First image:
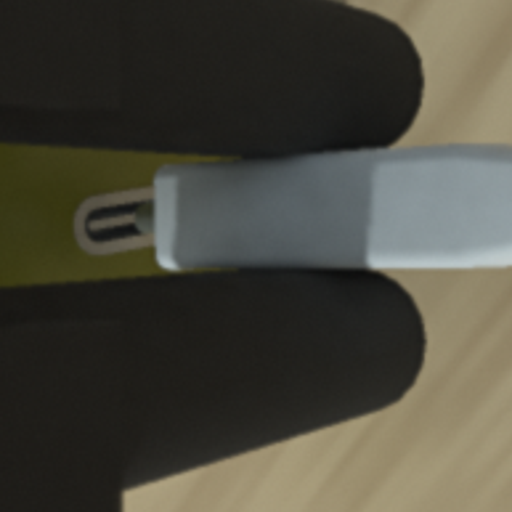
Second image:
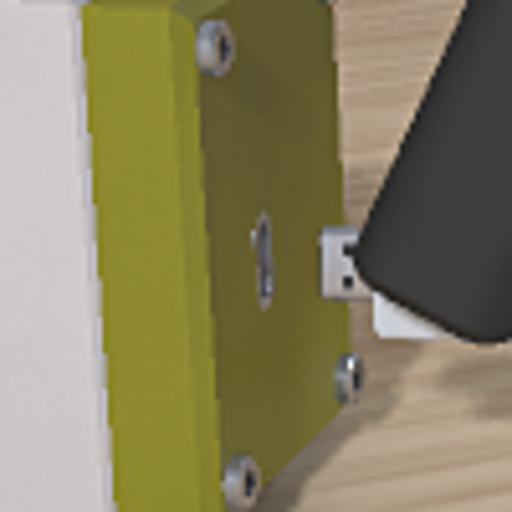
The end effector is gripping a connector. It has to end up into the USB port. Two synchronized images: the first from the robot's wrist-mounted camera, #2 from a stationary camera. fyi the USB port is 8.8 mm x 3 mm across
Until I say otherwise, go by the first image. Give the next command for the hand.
Turn the connector 7.7° anticlockwise, as seen from its back end. Then slide it straight in.
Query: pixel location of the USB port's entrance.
(125, 220)
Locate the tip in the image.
(172, 218)
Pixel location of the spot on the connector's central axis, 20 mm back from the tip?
(332, 212)
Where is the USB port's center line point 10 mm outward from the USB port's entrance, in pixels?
(197, 220)
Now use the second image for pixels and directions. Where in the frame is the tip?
(322, 262)
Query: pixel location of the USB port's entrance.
(263, 261)
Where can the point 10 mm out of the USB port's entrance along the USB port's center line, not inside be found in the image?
(349, 265)
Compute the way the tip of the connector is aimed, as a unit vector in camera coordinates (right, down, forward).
[-0.94, -0.02, 0.35]
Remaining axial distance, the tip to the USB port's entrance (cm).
0.68 cm
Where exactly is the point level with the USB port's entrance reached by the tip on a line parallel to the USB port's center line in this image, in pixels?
(264, 260)
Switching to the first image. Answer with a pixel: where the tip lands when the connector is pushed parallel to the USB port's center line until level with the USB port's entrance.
(124, 218)
